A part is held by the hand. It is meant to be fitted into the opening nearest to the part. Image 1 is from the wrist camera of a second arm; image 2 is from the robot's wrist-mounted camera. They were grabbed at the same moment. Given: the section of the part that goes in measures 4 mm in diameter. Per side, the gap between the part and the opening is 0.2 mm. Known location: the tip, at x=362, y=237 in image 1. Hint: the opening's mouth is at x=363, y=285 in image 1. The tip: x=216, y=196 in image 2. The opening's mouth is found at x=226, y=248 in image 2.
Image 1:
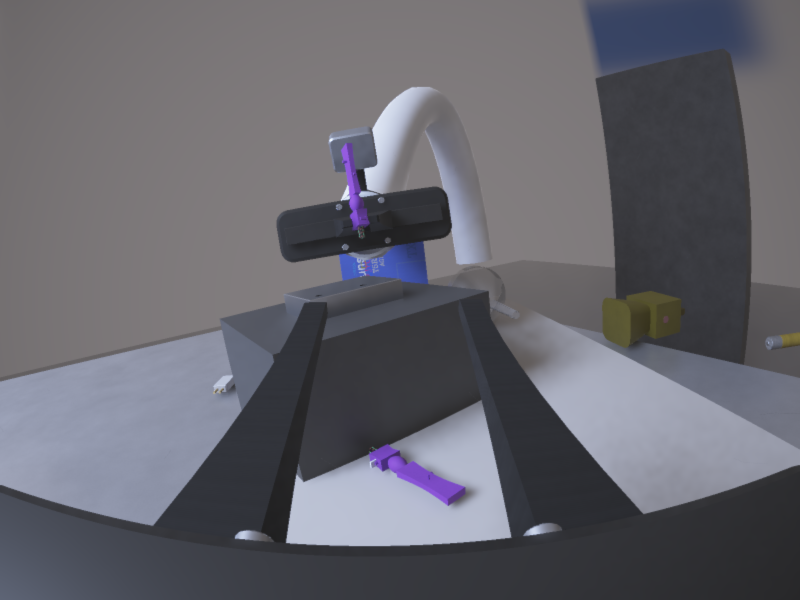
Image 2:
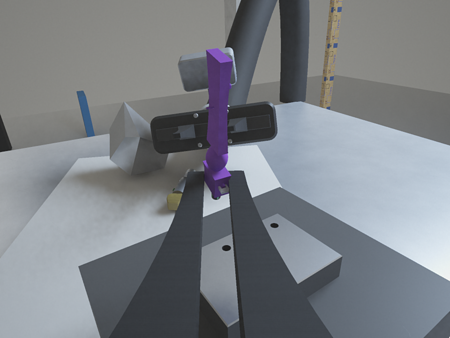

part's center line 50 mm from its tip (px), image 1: x=349, y=161
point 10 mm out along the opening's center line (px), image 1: x=361, y=268
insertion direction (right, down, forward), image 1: [0.12, 0.97, 0.20]
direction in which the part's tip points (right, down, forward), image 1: [0.19, 0.98, -0.07]
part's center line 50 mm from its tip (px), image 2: x=218, y=88
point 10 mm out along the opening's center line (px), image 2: x=225, y=230
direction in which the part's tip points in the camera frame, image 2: [-0.02, 0.75, 0.66]
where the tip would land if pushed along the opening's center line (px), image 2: x=218, y=249
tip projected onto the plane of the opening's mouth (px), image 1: x=369, y=284
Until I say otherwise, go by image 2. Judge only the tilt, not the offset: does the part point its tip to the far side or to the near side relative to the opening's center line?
far side
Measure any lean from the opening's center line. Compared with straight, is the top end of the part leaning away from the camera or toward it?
Toward
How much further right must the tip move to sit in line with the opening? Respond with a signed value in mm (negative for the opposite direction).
3.6
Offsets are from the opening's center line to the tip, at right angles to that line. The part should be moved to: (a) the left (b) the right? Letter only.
b
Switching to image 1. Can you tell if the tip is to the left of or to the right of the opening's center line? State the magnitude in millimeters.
right, 3.6 mm
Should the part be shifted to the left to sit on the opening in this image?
Yes
